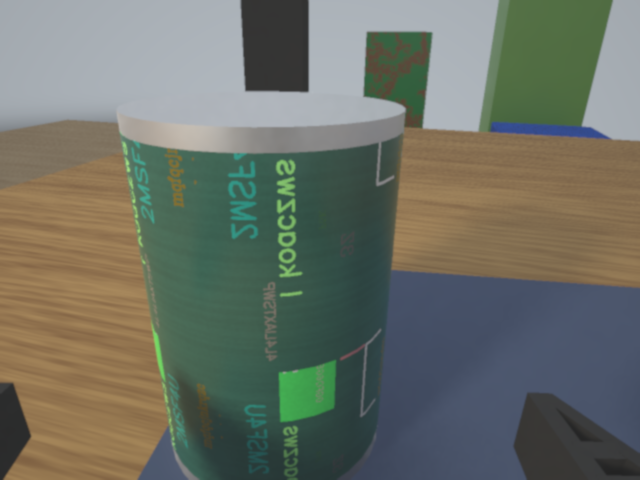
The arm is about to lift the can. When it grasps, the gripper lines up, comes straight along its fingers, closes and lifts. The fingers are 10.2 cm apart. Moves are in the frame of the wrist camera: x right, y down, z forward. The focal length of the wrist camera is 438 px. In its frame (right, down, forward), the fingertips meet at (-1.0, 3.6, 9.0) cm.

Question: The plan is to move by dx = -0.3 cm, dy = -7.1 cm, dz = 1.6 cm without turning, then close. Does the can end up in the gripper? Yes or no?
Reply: Yes

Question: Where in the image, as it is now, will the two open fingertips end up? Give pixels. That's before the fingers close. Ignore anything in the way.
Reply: (54, 90) and (475, 97)

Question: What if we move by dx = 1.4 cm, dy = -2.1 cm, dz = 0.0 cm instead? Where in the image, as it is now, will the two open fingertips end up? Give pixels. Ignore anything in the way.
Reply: (88, 308) and (586, 317)
